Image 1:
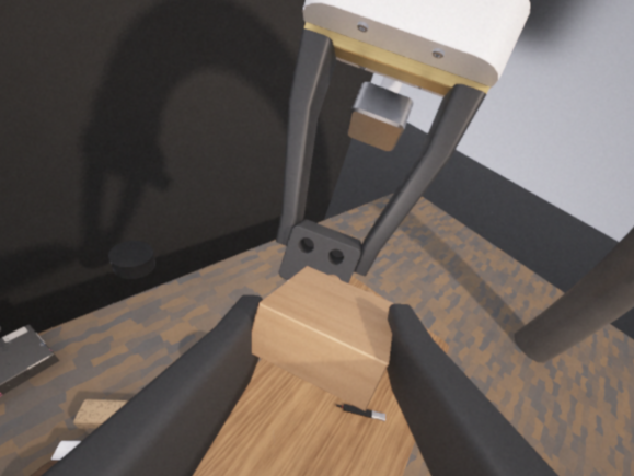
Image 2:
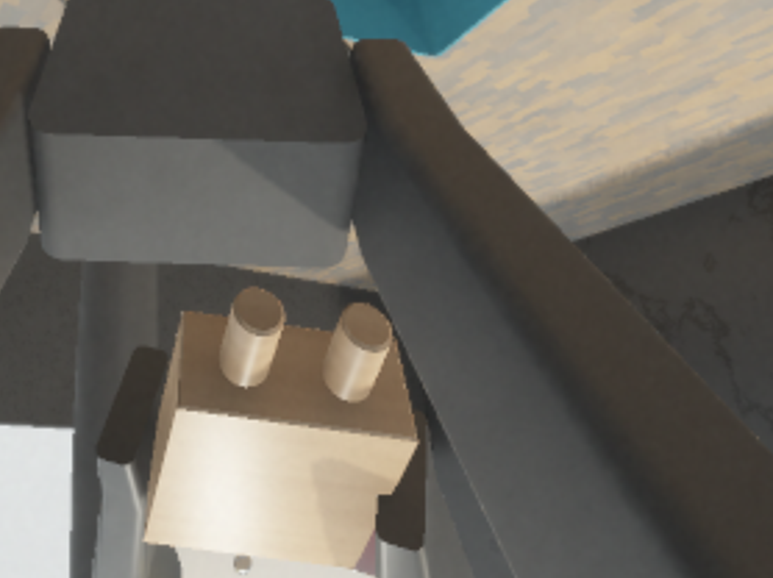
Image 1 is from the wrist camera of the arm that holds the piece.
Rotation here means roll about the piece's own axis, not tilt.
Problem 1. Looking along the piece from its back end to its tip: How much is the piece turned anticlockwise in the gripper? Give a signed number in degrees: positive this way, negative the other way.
-15.8
